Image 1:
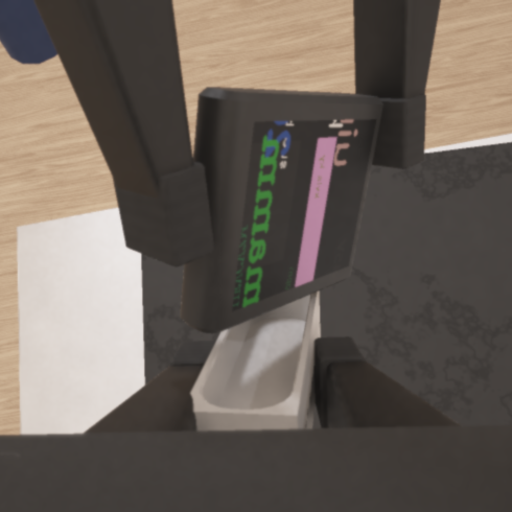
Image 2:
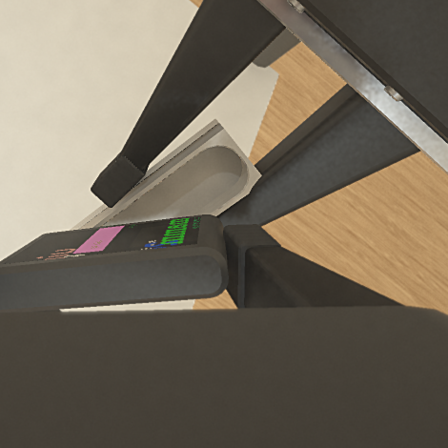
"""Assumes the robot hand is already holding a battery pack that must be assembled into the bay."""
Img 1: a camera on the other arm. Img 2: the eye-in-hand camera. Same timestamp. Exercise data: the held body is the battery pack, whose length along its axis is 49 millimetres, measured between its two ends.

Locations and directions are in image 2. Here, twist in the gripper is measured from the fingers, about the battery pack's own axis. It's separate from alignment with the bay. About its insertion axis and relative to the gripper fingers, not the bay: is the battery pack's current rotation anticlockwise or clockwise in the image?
anticlockwise
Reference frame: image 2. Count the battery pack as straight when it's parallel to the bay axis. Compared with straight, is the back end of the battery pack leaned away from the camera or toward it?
Toward the camera
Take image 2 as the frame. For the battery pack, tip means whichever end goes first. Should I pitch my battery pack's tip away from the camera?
No.
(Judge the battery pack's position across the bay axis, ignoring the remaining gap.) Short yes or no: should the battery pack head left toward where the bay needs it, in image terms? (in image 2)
No
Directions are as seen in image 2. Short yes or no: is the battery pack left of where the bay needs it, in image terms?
Yes
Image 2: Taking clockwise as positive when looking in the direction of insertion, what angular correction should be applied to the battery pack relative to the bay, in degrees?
-29°
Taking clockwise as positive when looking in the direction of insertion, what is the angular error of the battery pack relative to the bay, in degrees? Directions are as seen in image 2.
29°
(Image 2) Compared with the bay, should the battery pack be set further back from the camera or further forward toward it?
Further forward
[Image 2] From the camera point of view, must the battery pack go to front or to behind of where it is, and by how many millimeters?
To front, 5.7 mm
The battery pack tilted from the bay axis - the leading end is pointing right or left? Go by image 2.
Right
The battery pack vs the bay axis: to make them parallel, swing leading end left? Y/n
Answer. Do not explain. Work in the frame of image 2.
Yes
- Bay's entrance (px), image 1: (265, 332)
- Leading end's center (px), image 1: (275, 297)
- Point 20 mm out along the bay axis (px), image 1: (260, 250)
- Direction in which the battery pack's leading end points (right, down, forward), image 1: [-0.10, 0.93, 0.36]
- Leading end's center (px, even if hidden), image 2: (126, 241)
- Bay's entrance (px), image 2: (153, 221)
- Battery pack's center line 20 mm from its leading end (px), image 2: (115, 255)
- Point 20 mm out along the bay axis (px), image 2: (154, 243)
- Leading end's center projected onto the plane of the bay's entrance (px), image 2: (126, 236)
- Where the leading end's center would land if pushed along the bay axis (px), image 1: (276, 315)
